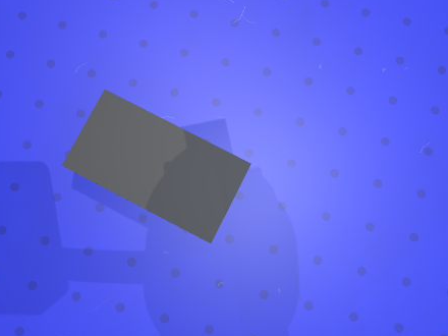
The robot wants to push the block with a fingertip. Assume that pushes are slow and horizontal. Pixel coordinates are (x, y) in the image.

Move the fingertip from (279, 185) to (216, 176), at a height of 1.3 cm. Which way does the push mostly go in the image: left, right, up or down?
left

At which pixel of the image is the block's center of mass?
(158, 167)

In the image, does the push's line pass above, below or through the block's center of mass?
Through it

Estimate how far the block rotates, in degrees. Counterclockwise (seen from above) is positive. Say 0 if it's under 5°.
0
